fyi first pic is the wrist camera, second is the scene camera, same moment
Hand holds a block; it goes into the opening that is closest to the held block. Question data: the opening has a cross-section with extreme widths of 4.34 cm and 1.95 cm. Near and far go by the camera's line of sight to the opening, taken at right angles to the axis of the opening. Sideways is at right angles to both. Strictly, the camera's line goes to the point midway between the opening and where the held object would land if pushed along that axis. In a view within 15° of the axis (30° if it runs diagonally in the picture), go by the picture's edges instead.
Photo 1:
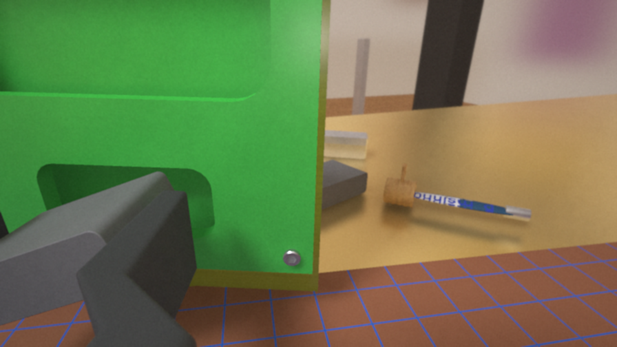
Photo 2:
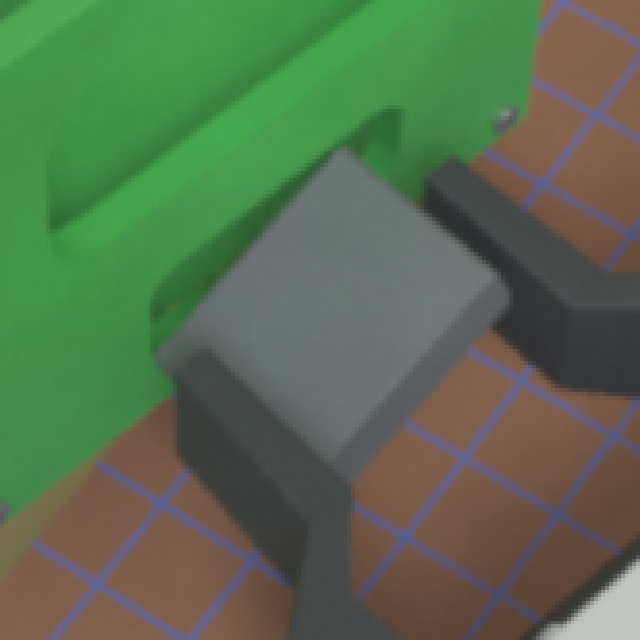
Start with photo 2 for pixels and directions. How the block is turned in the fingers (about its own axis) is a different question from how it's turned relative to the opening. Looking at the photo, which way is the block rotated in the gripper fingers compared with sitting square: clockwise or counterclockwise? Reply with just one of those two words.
counterclockwise
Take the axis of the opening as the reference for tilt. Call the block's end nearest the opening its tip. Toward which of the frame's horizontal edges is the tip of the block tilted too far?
Toward the bottom edge
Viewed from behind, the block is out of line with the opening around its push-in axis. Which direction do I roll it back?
Clockwise
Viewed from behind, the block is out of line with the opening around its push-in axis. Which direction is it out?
Counterclockwise
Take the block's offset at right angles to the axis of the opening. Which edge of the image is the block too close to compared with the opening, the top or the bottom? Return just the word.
bottom
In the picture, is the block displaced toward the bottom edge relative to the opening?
Yes
